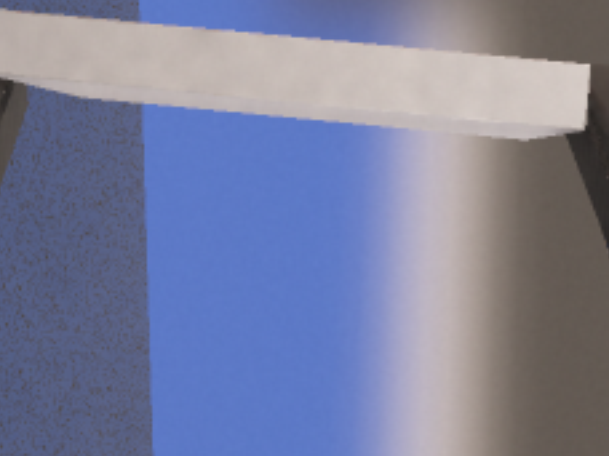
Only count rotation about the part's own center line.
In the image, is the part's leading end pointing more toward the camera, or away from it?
Away

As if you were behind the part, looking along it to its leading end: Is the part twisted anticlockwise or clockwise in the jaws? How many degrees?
Clockwise, 5°

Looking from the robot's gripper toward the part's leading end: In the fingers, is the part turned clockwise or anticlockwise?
Clockwise

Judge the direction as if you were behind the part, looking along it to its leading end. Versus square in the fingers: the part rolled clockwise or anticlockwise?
Clockwise

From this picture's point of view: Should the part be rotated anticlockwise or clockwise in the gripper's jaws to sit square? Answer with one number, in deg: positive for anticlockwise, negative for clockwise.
5
